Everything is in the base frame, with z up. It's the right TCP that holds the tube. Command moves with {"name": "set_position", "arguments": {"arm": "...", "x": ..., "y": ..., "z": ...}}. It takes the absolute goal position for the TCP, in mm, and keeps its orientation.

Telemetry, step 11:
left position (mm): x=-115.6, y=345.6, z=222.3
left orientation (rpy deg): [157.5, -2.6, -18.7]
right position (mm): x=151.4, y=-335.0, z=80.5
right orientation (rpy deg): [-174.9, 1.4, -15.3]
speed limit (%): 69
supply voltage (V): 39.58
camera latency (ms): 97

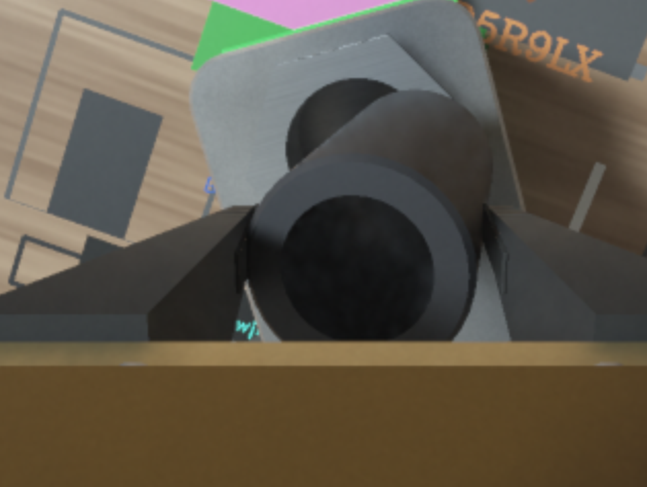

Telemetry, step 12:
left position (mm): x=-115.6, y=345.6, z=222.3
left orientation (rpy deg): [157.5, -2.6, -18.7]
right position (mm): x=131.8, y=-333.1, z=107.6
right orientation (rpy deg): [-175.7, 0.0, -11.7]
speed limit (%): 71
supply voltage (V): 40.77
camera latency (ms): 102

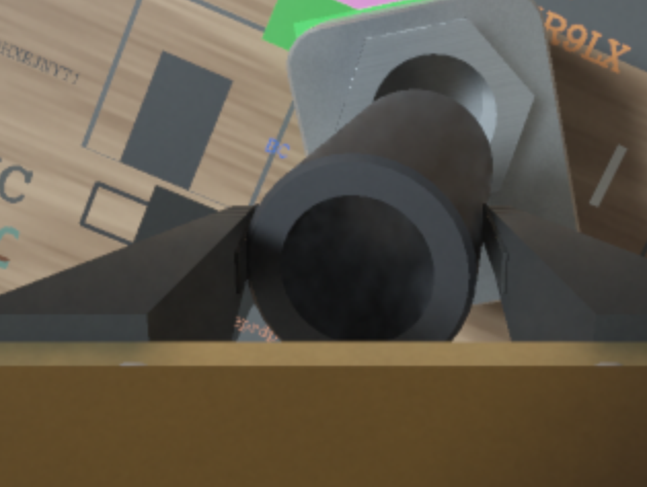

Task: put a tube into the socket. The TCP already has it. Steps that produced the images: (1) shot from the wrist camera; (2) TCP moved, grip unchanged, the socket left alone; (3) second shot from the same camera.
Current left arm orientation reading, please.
[157.5, -2.6, -18.7]
